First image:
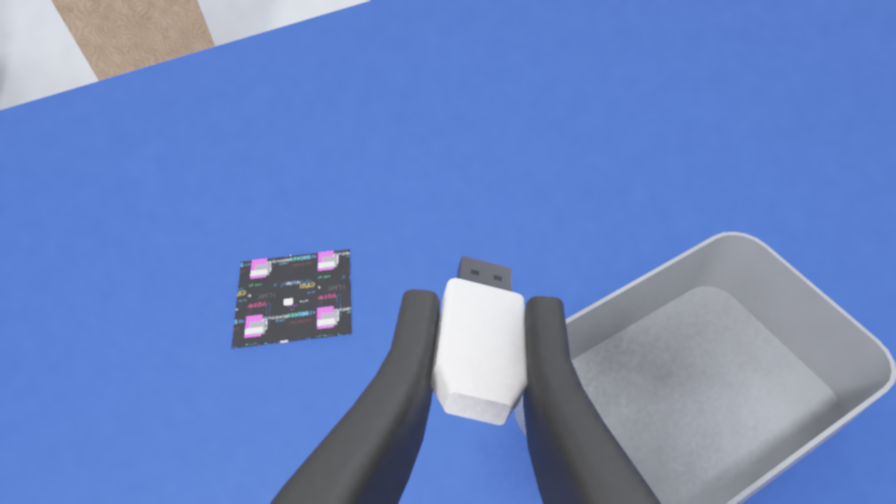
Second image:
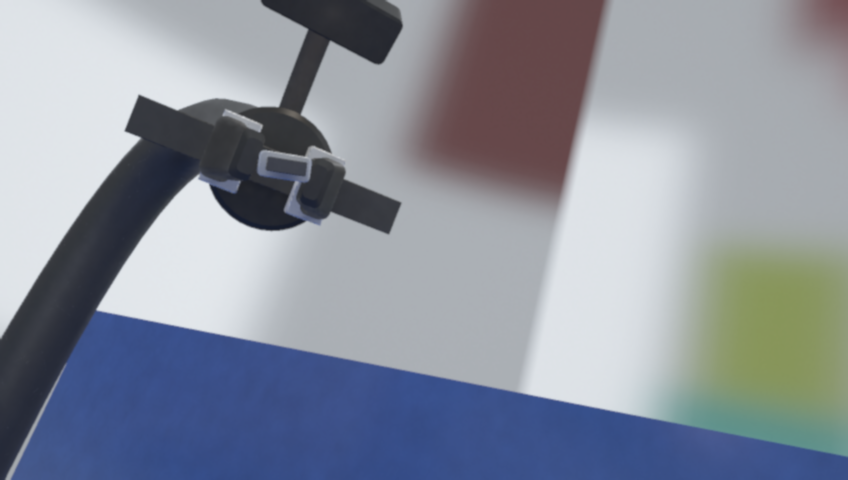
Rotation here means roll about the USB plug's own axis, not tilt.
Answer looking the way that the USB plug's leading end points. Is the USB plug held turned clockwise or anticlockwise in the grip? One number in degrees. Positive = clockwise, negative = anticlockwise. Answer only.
13
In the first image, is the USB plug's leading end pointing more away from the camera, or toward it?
Away
